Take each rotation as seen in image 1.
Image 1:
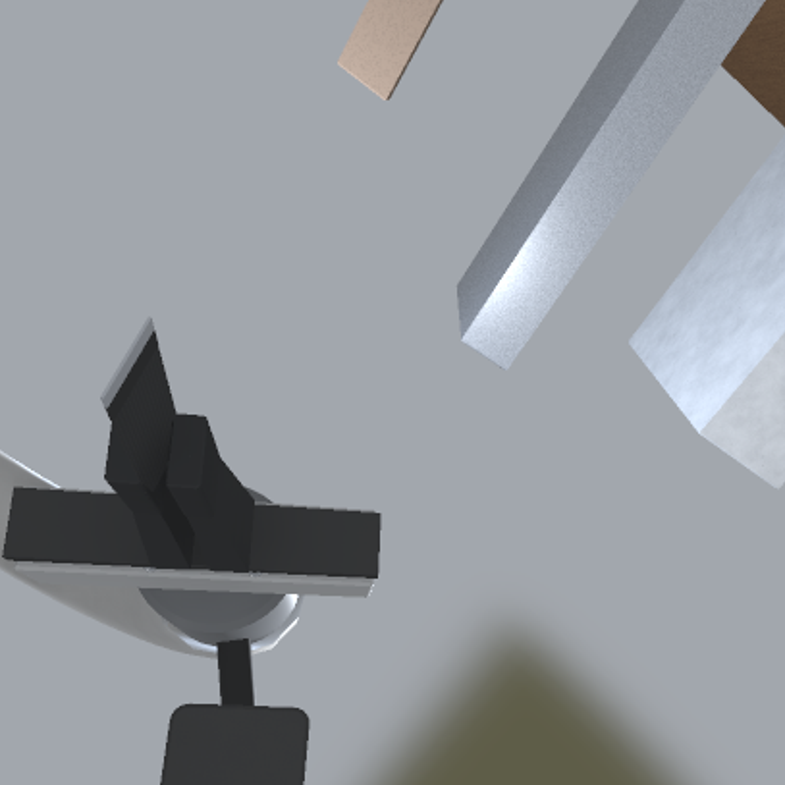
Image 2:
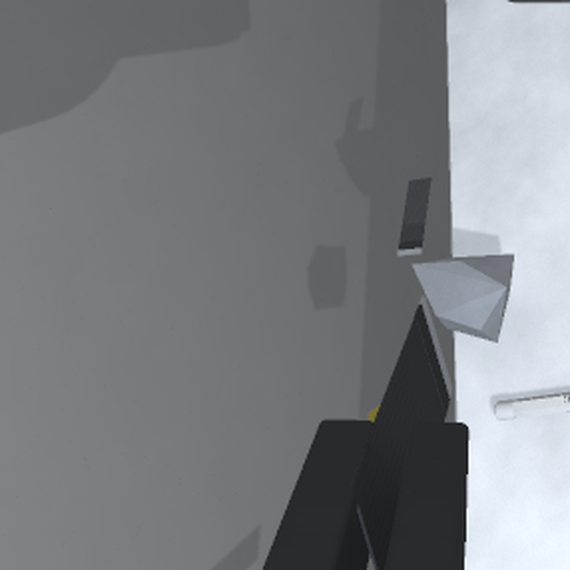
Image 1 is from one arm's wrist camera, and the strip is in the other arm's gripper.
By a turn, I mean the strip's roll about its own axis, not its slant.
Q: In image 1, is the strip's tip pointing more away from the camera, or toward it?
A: Toward
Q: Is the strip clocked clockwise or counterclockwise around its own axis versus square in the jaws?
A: Clockwise
